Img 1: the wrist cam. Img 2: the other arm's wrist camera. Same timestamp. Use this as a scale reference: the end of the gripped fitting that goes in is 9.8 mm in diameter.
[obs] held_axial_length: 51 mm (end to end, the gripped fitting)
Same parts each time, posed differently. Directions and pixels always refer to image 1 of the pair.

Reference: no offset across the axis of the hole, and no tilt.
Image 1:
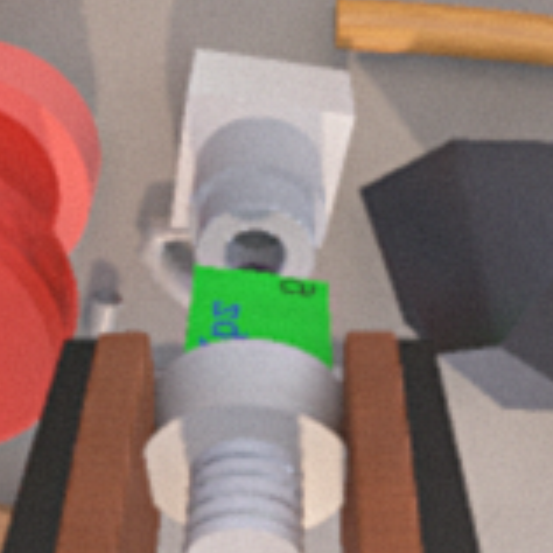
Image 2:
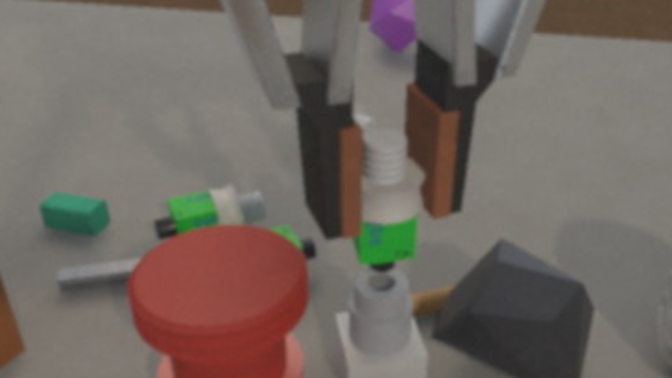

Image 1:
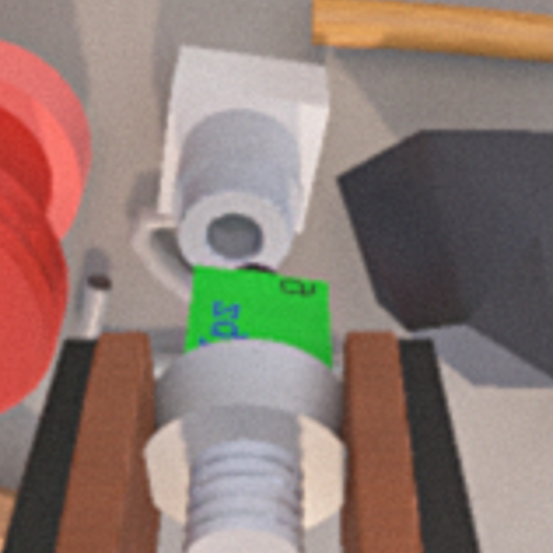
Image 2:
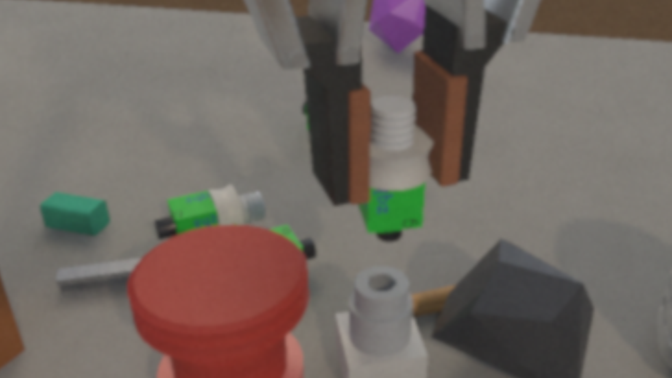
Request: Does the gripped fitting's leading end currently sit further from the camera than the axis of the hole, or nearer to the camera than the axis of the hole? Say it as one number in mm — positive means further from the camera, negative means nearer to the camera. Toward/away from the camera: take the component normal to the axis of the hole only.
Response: -4

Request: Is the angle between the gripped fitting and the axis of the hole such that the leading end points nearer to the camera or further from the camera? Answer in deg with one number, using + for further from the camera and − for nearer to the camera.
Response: 0

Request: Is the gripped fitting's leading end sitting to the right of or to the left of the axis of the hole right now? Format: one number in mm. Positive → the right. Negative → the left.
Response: 4

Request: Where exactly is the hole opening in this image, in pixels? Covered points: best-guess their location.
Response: (234, 238)

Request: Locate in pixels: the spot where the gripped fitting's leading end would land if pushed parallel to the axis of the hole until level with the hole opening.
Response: (256, 221)

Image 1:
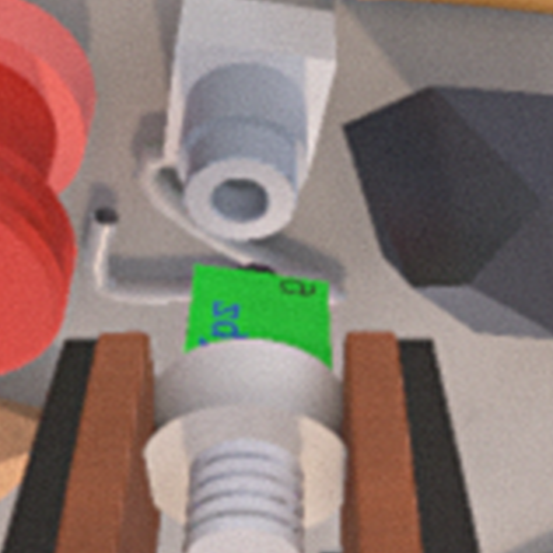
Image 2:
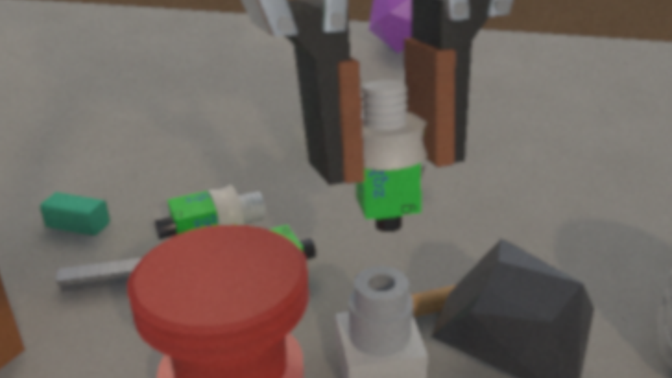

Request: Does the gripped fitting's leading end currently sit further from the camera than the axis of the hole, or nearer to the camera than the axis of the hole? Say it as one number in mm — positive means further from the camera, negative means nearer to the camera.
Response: -3

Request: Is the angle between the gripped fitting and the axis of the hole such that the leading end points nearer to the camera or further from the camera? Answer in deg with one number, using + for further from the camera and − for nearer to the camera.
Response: 9

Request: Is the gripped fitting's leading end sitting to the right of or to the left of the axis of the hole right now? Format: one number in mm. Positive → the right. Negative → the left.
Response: 3

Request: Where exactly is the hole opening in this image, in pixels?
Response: (239, 200)

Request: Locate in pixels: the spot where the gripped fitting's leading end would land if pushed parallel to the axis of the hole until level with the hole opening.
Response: (257, 191)
